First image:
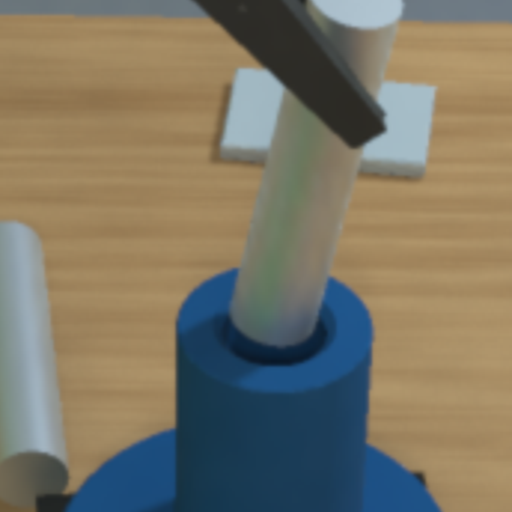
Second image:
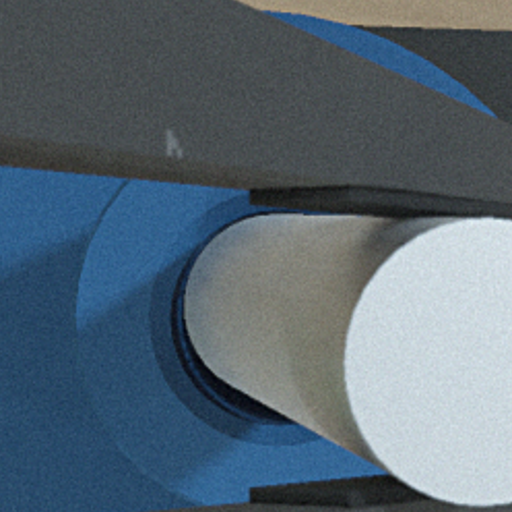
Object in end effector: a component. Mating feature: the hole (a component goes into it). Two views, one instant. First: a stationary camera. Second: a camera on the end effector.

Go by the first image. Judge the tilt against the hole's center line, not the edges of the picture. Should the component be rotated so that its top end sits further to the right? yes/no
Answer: no
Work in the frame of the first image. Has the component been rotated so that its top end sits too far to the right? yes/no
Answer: yes
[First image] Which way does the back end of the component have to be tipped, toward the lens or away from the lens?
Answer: Away from the lens
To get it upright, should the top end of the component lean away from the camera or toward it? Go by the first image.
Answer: away
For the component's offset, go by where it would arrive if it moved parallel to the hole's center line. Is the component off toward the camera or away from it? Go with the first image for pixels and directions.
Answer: away
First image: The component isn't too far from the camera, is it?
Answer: Yes, it is.
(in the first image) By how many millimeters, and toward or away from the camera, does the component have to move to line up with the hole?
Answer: 1 mm toward the camera.
